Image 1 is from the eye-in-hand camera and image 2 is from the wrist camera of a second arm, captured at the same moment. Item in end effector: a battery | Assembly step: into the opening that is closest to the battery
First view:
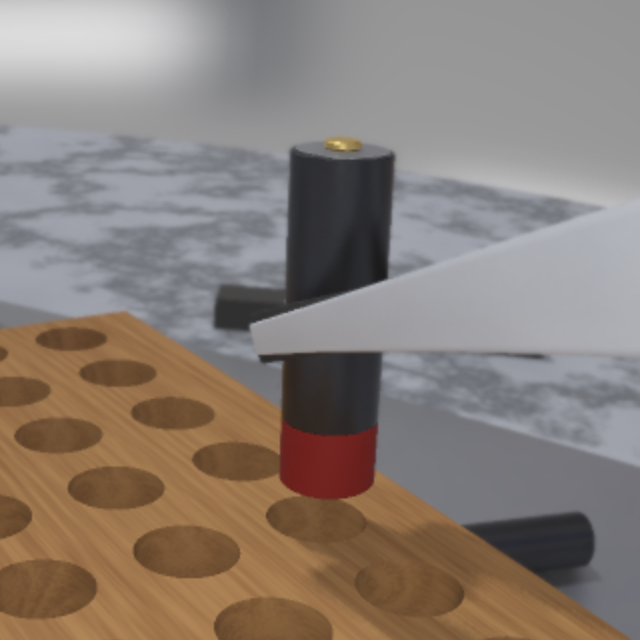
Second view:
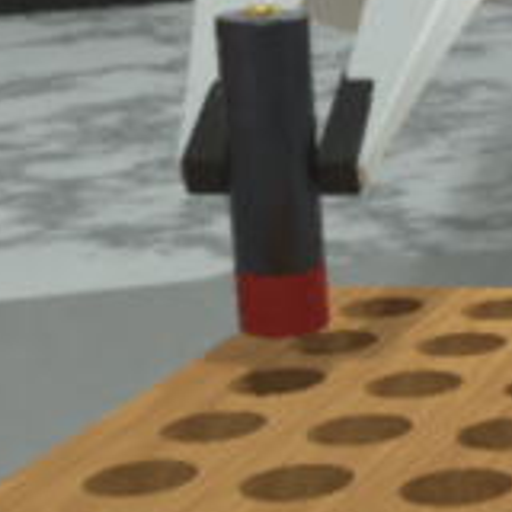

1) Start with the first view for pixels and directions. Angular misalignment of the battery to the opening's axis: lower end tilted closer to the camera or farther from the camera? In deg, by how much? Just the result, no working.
Farther, 1°

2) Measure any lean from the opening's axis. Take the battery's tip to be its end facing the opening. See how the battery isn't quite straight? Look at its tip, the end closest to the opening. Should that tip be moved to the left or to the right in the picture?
Left

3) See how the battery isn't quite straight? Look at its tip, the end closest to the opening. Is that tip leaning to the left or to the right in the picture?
Right

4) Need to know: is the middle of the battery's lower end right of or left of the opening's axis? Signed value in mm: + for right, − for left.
1.0

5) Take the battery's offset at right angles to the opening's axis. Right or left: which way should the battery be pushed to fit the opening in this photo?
It should be pushed to the left.

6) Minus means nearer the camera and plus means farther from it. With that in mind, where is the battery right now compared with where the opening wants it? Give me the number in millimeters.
-2.9 mm

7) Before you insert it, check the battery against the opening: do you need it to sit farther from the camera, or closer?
Farther
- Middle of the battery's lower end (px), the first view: (326, 479)
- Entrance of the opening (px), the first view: (316, 518)
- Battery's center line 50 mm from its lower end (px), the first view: (342, 149)
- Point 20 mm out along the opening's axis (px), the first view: (328, 399)
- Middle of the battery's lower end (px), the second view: (284, 327)
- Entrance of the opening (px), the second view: (276, 381)
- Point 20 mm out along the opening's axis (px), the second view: (263, 260)
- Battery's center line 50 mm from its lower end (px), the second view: (261, 14)
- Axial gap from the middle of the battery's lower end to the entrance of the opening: 8.3 mm
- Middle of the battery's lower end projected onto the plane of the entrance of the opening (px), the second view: (290, 376)
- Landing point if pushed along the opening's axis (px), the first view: (321, 527)

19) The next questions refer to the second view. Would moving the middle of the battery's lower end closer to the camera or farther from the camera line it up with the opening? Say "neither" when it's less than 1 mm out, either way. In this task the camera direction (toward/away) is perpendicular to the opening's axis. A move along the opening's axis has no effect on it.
Closer

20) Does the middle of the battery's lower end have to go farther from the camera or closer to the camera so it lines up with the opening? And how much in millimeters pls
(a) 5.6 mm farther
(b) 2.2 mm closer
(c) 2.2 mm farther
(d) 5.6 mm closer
b
